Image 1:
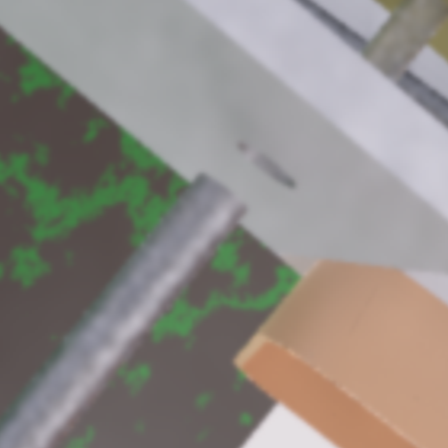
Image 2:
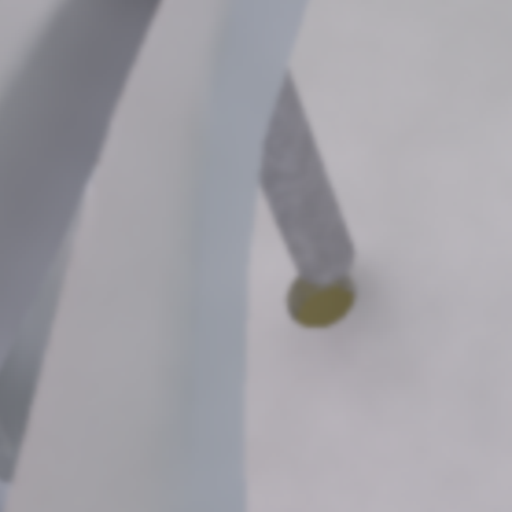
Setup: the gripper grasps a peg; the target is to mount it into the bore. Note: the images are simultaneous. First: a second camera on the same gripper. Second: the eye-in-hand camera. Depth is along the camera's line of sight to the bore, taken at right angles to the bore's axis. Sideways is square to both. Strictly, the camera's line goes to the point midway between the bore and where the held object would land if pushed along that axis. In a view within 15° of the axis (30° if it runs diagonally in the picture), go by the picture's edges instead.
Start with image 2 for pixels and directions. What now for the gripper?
Shift the peg 1.6 mm to the left and 1.5 mm toward the viewer. Then push it straight in.
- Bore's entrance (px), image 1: (266, 165)
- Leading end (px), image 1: (223, 191)
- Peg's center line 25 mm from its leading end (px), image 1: (48, 407)
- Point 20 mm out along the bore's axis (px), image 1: (124, 340)
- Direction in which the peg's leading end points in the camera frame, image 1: [0.63, -0.78, -0.02]
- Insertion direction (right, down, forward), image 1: [0.63, -0.78, -0.02]
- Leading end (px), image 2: (324, 256)
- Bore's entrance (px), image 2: (321, 296)
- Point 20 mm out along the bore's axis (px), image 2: (277, 191)
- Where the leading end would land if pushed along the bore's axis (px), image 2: (332, 276)
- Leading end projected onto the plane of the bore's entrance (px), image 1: (251, 157)
